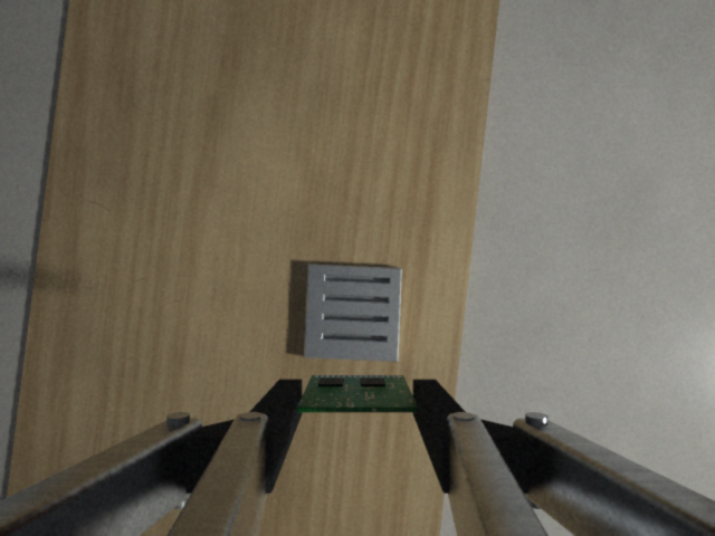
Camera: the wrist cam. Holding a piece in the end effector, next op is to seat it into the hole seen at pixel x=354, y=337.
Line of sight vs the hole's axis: 7.1 degrees
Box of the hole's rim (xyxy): [322, 333, 386, 341]
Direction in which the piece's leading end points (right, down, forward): [0.00, 0.01, 1.00]

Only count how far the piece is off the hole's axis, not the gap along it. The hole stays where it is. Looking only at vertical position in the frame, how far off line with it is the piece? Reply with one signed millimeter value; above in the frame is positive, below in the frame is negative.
-3.9 mm

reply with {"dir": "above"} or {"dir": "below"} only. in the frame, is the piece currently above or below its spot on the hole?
{"dir": "below"}

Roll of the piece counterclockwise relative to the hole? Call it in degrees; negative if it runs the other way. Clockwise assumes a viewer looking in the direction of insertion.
+2.5

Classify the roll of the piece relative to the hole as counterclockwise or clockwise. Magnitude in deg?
Counterclockwise, 2.5 degrees
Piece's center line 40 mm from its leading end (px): x=357, y=406
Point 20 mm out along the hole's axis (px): x=354, y=342
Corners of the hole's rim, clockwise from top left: x=322, y=333, x=386, y=336, x=386, y=341, x=322, y=338
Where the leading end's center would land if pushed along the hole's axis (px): x=357, y=344
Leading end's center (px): x=357, y=377
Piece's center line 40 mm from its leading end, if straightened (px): x=357, y=405
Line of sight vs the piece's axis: 11.7 degrees

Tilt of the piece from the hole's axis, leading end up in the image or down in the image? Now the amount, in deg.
Up, 0.1 degrees
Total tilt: 0.2 degrees
